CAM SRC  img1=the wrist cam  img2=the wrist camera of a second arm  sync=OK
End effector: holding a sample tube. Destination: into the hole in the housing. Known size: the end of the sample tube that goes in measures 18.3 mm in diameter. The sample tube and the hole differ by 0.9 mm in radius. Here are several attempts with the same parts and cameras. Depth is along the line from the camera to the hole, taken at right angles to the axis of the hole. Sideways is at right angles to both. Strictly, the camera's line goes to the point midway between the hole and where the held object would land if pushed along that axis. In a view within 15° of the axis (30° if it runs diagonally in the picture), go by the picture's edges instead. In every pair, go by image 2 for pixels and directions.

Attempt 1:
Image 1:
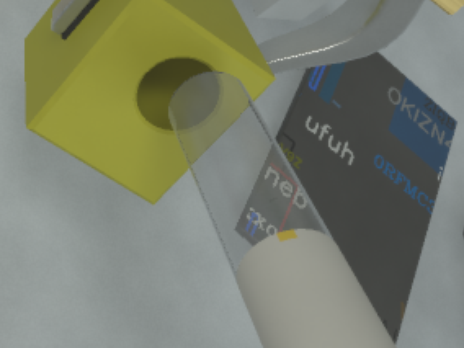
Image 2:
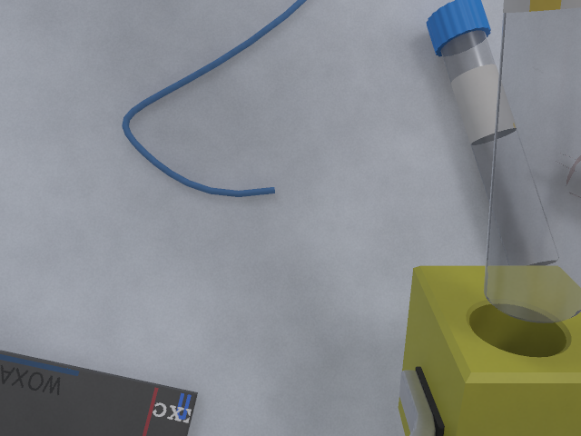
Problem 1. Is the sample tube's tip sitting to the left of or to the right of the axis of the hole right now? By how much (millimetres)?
Right, 1.6 mm

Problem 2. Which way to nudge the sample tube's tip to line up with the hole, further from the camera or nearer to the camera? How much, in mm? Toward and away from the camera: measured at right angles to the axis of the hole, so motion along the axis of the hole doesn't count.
Further, 5.6 mm
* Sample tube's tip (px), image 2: [531, 298]
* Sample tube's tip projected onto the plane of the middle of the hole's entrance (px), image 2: [521, 341]

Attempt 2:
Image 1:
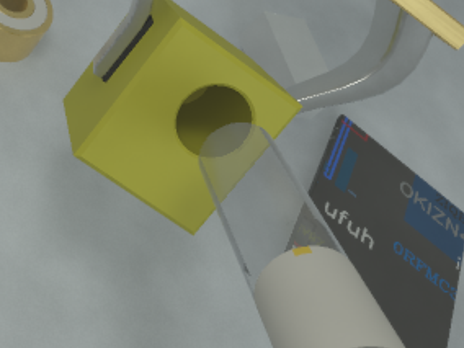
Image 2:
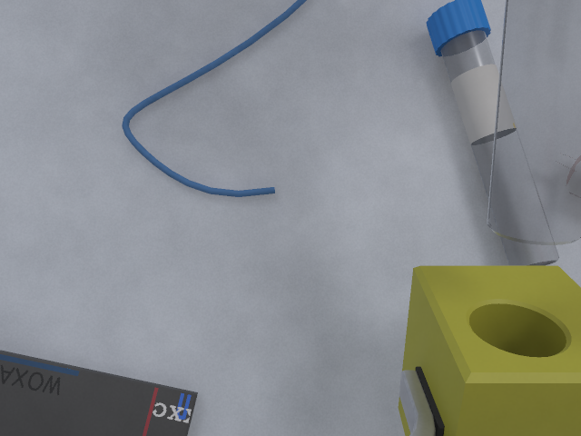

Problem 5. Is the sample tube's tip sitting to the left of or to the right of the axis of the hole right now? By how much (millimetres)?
Left, 0.6 mm

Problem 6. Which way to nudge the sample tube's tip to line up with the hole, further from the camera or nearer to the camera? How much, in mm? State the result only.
Nearer, 0.1 mm
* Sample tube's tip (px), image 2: [534, 230]
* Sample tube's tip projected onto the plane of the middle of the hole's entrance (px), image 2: [514, 324]

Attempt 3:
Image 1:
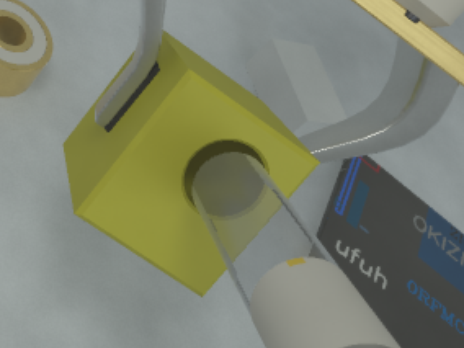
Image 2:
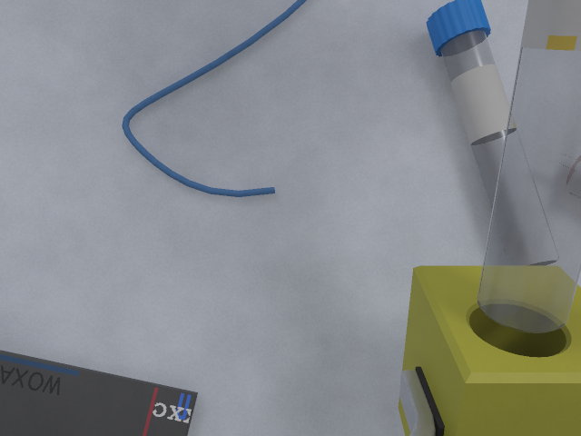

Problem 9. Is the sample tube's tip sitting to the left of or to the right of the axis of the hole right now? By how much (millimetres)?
0.0 mm

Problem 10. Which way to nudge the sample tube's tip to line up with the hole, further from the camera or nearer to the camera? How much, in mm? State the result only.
0.0 mm
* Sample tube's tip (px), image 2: [520, 310]
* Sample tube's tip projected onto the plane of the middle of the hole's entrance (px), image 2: [516, 325]
